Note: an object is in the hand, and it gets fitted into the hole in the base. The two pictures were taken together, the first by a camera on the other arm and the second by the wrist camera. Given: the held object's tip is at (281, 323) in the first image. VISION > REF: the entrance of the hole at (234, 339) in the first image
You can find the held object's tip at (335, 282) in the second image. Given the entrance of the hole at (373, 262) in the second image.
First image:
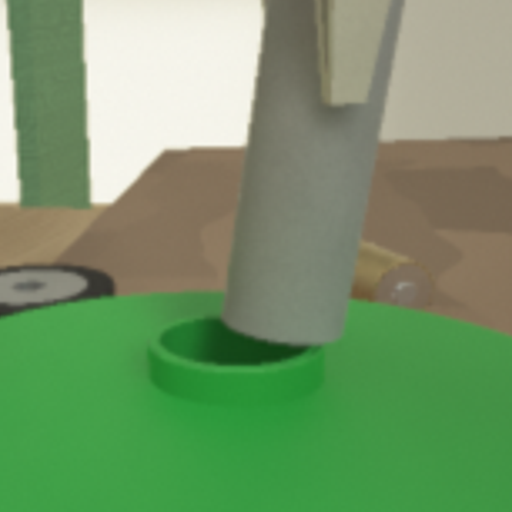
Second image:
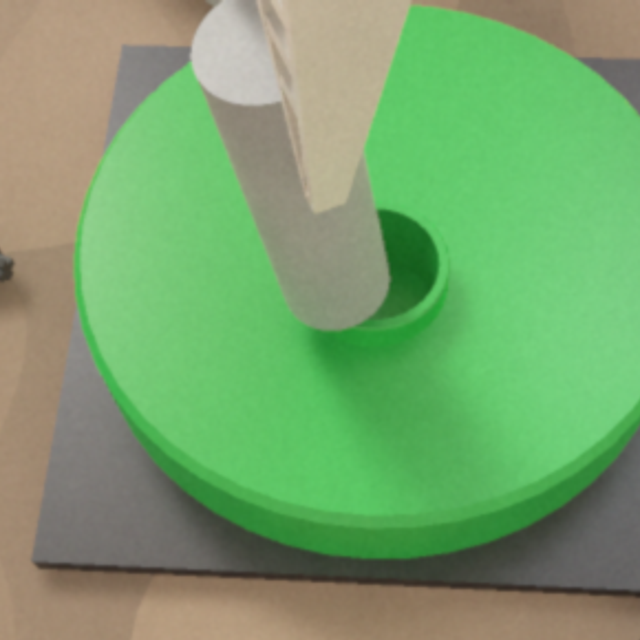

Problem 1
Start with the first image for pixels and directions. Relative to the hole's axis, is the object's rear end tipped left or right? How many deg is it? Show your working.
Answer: Lower end at (281, 323)
30 mm back along its center line: (307, 163)
If it were straight, that would be at (283, 163)
The difference has a component of 23.6 px right
At about 6.04 px/mm, that's 23.6 / 6.04 = 3.9 mm
Its rear end leans asin(3.9 / 30) = 7° that way, so its lower end points left
Answer: 7 degrees right
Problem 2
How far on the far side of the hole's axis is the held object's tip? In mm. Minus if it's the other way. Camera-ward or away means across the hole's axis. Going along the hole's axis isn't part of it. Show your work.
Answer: The first image: lower end at (281, 323), hole at (234, 339)
The second image: lower end at (335, 282), hole at (373, 262)
Let g be the gap along the axis, d the offset away from the first image's camera, and s the offset to the right in the first image
s ≈ 8.2 mm
In the first image it looks 3.0 mm out along the axis: 0.94 g + 0.34 d - 0.01 s = 3.0
In the second image it looks -3.8 mm out along the axis: 0.58 g - 0.81 d - 0.1 s = -3.8
Solving: g = 1.5 mm, d = 4.8 mm
Answer: 4.8
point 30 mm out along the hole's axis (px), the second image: (373, 160)
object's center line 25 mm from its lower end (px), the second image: (312, 205)
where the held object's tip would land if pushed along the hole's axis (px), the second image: (336, 287)
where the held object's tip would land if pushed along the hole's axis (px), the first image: (280, 331)
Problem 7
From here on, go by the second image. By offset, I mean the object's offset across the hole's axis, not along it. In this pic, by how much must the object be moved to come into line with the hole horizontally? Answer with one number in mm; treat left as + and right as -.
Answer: -7.8 mm
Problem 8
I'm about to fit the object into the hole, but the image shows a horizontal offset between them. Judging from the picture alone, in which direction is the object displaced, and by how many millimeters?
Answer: Left, 7.8 mm.
